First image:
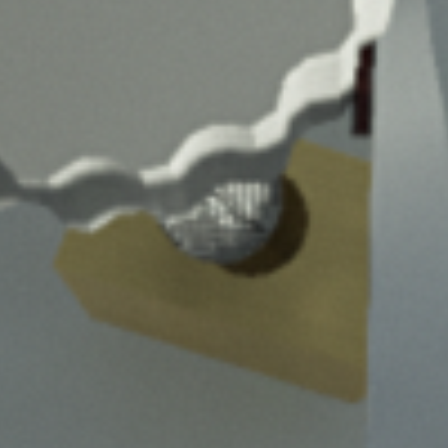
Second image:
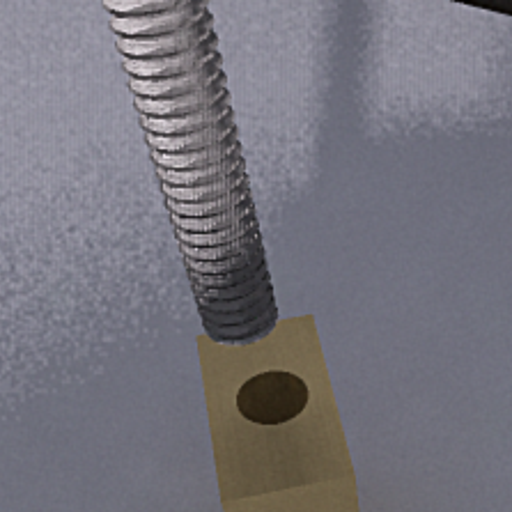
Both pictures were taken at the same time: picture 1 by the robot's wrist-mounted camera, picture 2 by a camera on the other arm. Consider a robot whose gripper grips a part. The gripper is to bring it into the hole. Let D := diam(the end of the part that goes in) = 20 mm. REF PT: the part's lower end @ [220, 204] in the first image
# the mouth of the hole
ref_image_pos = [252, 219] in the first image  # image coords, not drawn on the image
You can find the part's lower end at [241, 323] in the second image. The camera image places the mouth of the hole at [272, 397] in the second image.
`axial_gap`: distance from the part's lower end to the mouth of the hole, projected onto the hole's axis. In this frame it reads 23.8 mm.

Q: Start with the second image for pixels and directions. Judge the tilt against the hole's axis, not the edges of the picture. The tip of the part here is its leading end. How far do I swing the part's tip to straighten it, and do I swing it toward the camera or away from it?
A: 4°, away from the camera
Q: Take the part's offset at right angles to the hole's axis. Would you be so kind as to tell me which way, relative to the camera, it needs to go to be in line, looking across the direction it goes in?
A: Toward the camera
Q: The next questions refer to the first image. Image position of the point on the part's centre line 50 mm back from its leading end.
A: [189, 126]
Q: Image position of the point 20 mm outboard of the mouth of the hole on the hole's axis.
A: [254, 197]
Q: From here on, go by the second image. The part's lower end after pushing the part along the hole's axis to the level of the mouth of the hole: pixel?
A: [257, 387]
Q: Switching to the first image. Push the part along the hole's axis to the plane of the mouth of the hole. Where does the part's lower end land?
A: [220, 230]
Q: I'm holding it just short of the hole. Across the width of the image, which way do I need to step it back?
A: To the right.
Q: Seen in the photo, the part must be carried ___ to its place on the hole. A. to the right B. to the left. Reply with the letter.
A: A
